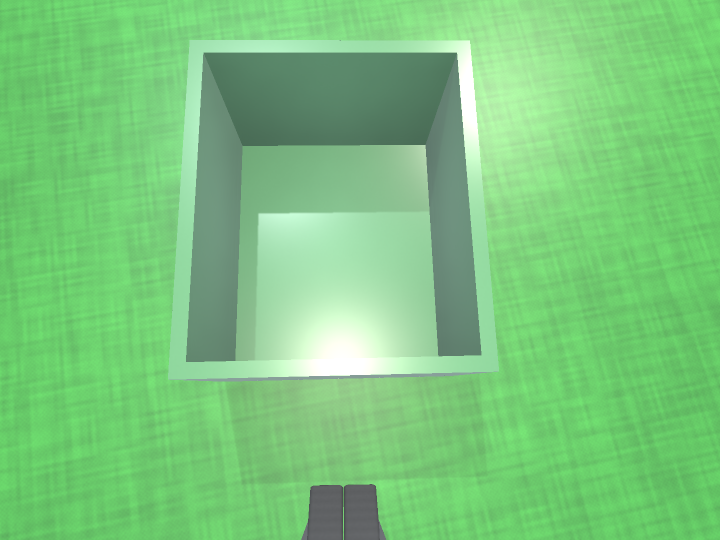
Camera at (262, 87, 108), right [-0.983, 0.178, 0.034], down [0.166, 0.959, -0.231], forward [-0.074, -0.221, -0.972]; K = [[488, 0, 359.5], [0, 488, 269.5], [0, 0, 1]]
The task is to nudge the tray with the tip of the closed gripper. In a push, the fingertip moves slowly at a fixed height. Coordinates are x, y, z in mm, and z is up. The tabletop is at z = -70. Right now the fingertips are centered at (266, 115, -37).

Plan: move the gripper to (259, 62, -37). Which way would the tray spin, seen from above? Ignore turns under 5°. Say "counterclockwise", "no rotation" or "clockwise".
no rotation
